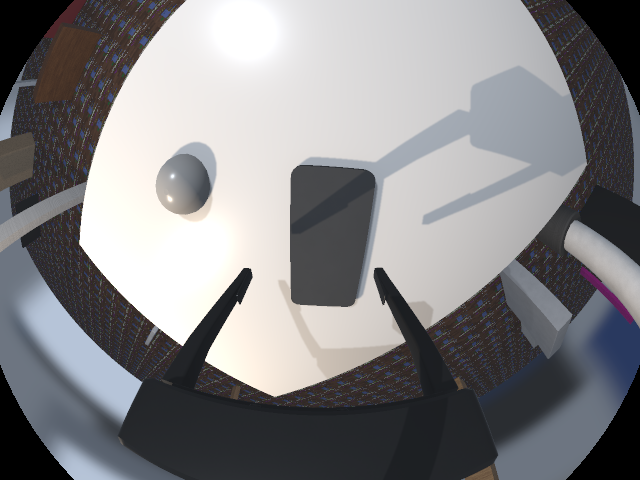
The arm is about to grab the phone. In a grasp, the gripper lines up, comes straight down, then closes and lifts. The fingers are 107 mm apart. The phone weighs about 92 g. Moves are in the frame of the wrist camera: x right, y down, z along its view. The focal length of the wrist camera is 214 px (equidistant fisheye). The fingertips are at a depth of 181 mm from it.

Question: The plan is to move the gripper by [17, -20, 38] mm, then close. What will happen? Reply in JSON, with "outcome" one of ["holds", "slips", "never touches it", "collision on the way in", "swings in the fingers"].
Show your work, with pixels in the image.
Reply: Open fingertips: [278, 248] and [380, 247]
Their height above the table: 5 mm
Way in: clear.
The fingers overlap it by 4 mm from their tips.
Width at the pads: 77 mm
Once gripped, the pads press on it head-on.
Weight: about 92 g
Center of mass: [327, 245], 3 mm horizontally from the middle of where it's gripped
The pads can hold that.
Answer: {"outcome": "holds"}
